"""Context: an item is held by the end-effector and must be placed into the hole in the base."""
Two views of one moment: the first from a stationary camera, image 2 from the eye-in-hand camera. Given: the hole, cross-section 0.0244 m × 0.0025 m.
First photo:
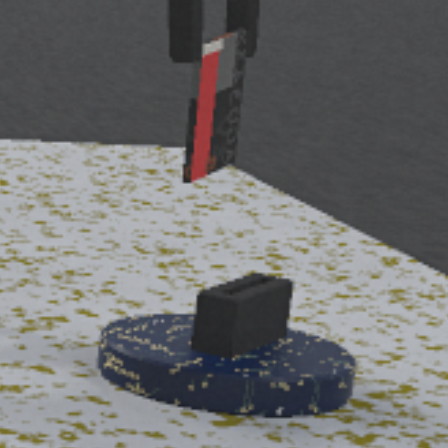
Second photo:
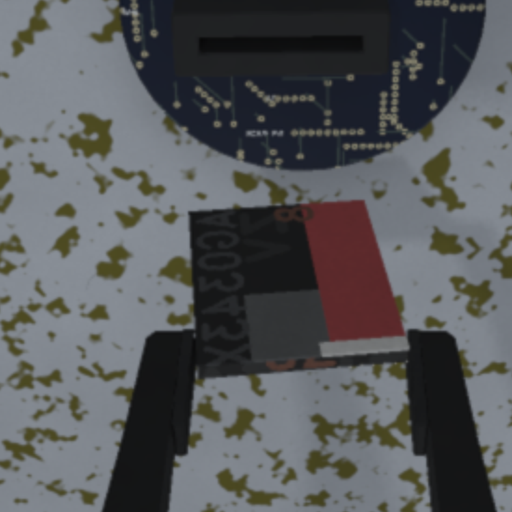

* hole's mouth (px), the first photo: x=246, y=285
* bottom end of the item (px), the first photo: x=208, y=172
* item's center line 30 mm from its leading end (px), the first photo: x=221, y=45
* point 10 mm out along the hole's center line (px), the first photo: x=252, y=243
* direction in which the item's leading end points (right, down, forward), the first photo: [-0.01, 0.93, 0.36]
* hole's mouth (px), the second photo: x=281, y=45
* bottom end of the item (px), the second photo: x=276, y=211
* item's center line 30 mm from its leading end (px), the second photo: x=302, y=353
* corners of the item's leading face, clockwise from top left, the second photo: x=188, y=210, x=363, y=198, x=363, y=211, x=189, y=223
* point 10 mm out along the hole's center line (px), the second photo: x=281, y=75
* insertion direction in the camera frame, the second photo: [-0.02, -0.52, 0.85]
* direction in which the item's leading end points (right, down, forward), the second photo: [-0.12, -0.51, 0.85]
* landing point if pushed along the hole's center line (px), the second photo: x=277, y=124
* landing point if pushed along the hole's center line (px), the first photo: x=195, y=274

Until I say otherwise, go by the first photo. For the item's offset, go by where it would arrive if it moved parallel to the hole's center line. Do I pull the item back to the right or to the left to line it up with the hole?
right

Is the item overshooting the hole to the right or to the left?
left

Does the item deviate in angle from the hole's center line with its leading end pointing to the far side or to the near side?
far side

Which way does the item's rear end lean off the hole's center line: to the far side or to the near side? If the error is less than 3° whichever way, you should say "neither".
near side

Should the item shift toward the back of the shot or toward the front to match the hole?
Toward the front

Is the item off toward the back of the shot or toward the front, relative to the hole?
Toward the back
